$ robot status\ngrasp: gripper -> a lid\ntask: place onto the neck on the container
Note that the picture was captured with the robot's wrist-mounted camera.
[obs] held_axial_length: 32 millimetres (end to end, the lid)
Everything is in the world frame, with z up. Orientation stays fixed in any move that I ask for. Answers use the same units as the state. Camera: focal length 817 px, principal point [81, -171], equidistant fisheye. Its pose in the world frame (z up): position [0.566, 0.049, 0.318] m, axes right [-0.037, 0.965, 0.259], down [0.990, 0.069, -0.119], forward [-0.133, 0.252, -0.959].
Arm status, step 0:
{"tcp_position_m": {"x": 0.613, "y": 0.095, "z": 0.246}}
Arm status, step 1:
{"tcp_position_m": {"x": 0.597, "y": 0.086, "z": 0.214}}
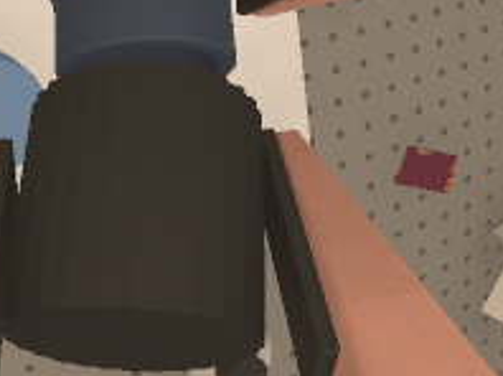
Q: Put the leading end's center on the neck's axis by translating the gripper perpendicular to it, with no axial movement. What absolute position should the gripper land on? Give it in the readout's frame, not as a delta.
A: {"x": 0.595, "y": 0.085, "z": 0.217}

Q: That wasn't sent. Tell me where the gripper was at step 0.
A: {"x": 0.613, "y": 0.095, "z": 0.246}

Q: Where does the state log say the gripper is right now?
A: {"x": 0.597, "y": 0.086, "z": 0.214}
